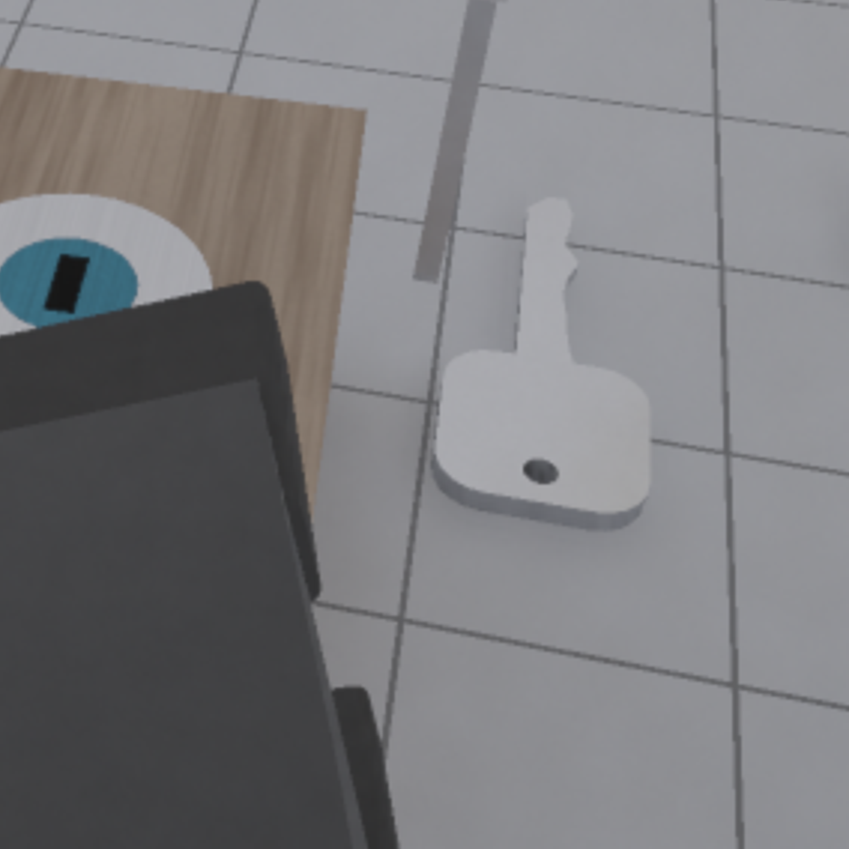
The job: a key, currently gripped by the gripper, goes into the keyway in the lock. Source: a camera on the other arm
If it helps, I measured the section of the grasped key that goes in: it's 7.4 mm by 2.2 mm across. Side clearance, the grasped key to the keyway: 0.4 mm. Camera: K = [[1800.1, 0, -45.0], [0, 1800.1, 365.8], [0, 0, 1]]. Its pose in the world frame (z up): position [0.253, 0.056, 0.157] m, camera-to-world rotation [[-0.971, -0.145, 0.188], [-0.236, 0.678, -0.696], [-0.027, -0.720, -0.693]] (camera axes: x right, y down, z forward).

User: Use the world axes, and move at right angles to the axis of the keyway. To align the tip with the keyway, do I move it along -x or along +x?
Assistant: +x

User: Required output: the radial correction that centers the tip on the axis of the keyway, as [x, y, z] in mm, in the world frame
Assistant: [32.2, 1.3, 0.0]

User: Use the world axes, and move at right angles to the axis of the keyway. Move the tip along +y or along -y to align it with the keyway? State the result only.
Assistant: +y

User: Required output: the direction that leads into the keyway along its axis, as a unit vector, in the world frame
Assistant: [0.00, 0.00, -1.00]

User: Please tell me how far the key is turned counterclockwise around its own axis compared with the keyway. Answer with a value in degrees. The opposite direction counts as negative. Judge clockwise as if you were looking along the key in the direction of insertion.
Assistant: -4
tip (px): (426, 273)
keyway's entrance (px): (66, 283)
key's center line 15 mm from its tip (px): (454, 137)
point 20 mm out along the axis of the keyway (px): (70, 109)
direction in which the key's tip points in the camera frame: [0.03, 0.72, 0.69]
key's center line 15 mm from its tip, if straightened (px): (454, 137)
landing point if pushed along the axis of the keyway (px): (416, 322)
